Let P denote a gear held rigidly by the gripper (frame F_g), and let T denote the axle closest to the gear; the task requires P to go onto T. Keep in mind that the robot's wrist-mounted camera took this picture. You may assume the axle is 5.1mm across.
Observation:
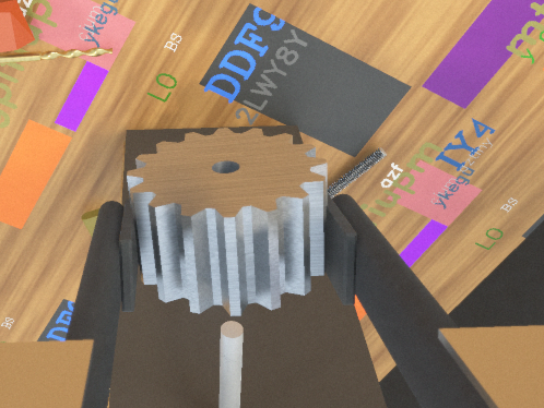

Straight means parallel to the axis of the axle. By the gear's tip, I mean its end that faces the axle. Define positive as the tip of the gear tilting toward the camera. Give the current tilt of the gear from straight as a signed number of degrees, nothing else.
8
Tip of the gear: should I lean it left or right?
Left.
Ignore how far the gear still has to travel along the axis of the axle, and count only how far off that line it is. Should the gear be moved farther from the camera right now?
Yes
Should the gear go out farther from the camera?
Yes
